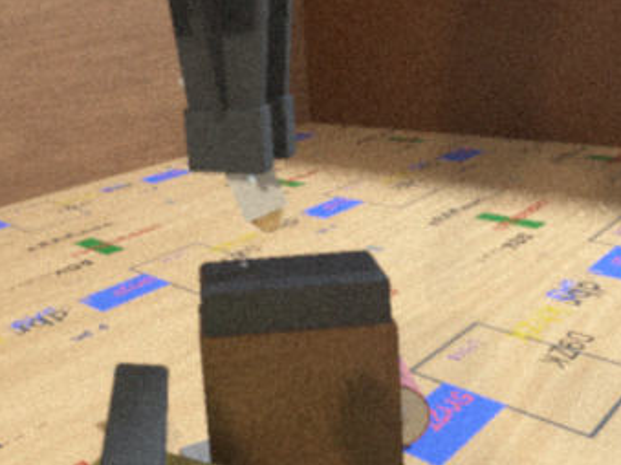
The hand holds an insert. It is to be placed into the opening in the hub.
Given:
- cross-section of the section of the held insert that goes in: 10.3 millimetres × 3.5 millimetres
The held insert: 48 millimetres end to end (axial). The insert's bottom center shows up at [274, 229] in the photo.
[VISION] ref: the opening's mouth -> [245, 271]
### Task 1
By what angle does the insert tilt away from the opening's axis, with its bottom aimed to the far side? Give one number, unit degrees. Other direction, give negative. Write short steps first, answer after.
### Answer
Bottom at [274, 229]
10 mm back along its center line: [260, 197]
If it were straight, that would be at [271, 193]
The difference has a component of 0.4 px to the near side
At about 1.0 px/mm, that's 0.4 / 1.0 = 0.4 mm
Its top leans asin(0.4 / 10) = 2° that way, so its bottom points to the far side
=> 2
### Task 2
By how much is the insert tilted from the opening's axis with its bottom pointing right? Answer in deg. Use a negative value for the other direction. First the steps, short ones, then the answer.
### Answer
Bottom at [274, 229]
10 mm back along its center line: [260, 197]
If it were straight, that would be at [271, 193]
The difference has a component of 12.0 px left
At about 3.71 px/mm, that's 12.0 / 3.71 = 3.2 mm
Its top leans asin(3.2 / 10) = 19° that way, so its bottom points right
=> 19
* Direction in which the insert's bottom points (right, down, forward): [0.41, 0.90, 0.15]
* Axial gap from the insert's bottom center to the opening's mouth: 11.5 mm
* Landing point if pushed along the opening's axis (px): [277, 268]
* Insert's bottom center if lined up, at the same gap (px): [242, 232]
